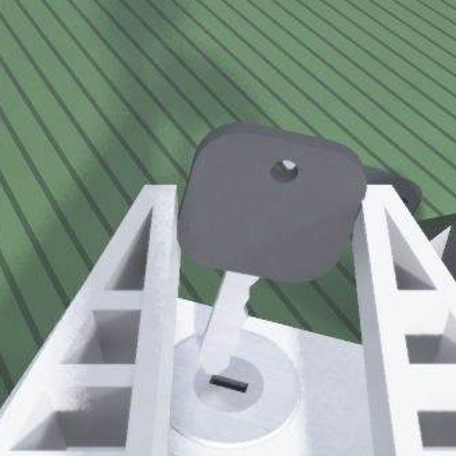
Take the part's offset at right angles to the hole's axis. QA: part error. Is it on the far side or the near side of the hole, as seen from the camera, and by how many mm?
Far side, 0.8 mm

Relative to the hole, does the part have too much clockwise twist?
No.

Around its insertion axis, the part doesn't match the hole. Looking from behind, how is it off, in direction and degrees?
Counter-clockwise by 16.8°

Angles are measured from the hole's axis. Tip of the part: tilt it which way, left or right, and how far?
11.8° to the right

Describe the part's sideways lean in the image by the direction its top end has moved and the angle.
Right, 11.8°

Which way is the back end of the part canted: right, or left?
It's canted right.

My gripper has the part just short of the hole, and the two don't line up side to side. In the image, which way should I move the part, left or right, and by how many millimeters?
Right, 3.1 mm
